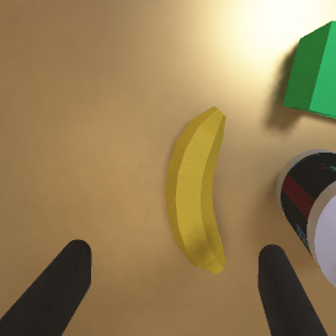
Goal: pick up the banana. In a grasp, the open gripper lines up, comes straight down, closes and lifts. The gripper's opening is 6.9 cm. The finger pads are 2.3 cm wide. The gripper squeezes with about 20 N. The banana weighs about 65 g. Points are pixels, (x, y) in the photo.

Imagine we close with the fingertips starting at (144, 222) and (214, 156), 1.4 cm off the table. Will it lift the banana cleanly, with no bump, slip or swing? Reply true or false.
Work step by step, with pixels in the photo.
Way in: a finger hits the banana at (209, 152).
Answer: false
